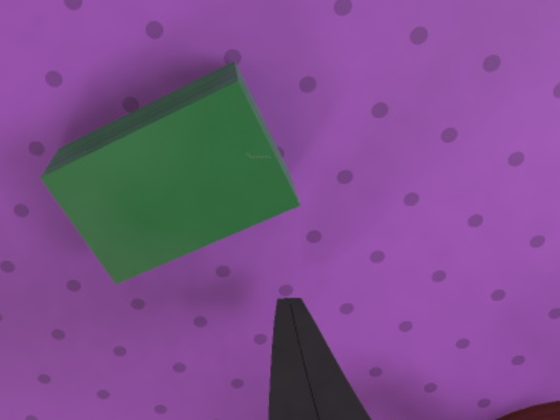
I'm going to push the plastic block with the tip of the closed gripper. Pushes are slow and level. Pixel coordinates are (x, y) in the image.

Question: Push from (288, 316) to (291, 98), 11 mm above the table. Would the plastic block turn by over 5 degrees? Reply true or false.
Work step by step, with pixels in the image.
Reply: In the image, it goes mostly up.
The center of mass is at (173, 176). Projected to the push's height, it's at (172, 182).
The push's line passes right of the center of mass.
Pushing up, right of the center of mass, turns it counterclockwise.
Answer: true
